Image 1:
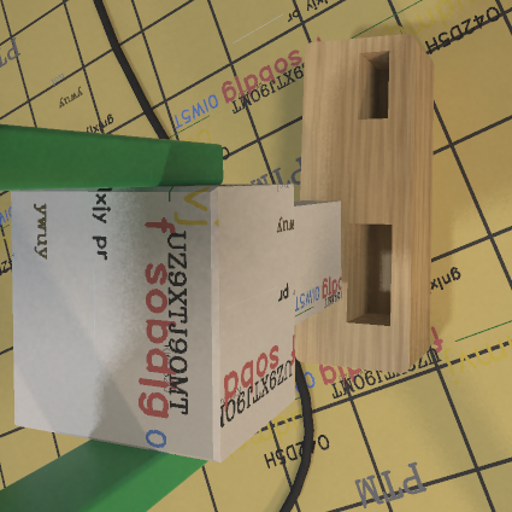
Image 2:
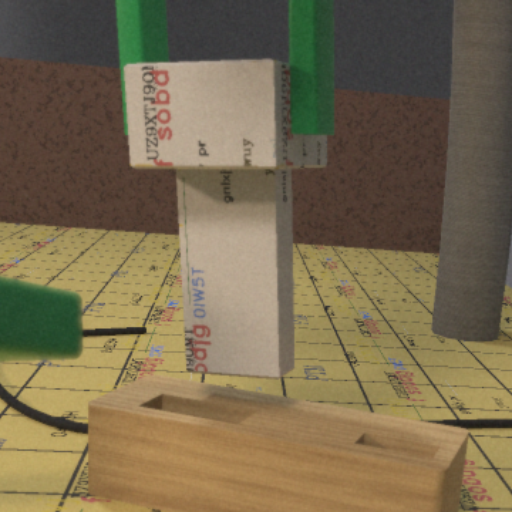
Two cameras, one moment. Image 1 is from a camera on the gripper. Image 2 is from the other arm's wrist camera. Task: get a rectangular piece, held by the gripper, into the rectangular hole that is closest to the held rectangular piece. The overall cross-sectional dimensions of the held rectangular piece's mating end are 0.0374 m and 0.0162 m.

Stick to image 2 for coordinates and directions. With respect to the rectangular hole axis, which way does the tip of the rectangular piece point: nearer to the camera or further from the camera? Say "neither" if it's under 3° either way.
neither

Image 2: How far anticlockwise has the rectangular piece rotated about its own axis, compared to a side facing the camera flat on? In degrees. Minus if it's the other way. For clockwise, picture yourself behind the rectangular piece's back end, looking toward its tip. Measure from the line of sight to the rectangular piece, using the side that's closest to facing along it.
-24

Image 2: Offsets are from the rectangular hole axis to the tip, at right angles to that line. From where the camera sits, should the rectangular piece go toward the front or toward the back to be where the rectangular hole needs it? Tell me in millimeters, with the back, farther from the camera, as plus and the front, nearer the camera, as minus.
-10 mm

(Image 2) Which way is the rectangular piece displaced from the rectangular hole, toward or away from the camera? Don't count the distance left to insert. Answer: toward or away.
away

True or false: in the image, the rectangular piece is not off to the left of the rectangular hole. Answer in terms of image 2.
True

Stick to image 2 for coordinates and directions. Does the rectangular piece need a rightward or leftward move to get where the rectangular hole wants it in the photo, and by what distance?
Leftward, 15 mm

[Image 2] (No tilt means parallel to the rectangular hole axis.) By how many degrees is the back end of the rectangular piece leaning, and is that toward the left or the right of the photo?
5°, toward the left.

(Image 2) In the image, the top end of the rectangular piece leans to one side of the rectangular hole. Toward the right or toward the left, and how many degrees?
Toward the left, 5°
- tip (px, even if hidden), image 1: (322, 248)
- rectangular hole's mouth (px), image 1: (369, 273)
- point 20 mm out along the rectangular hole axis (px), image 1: (351, 278)
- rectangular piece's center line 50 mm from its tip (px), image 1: (254, 270)
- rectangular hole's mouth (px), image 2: (198, 408)
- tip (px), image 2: (241, 372)
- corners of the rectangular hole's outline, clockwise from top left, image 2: (138, 406), (162, 393), (257, 410), (237, 424)
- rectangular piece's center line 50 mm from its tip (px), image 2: (236, 237)
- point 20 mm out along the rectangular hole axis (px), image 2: (200, 356)
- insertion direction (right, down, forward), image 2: [-0.08, 0.94, 0.32]
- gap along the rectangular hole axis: 12 mm
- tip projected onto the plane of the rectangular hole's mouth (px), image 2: (239, 402)
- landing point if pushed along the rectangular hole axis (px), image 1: (335, 247)
